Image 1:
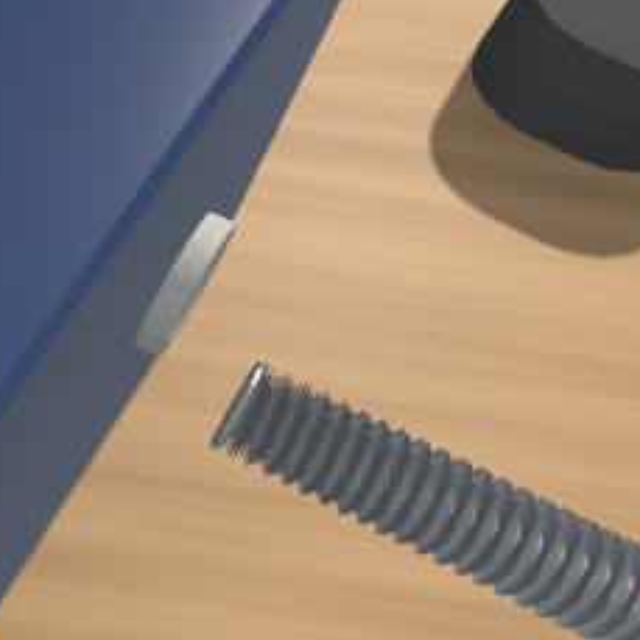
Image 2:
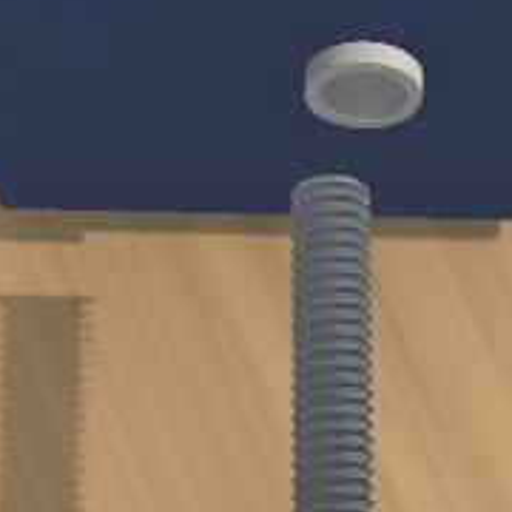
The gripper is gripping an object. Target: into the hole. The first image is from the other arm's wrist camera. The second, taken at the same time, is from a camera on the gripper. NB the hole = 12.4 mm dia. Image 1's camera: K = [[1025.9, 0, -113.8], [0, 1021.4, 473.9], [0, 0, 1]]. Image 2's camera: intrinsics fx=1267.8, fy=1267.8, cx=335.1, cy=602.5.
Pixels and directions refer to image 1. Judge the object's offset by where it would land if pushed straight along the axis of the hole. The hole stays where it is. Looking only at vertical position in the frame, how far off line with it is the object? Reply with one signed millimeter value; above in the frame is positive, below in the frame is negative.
-9 mm
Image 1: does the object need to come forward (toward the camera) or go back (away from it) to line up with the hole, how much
forward, 5 mm
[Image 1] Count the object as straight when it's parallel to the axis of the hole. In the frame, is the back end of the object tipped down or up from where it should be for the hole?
up
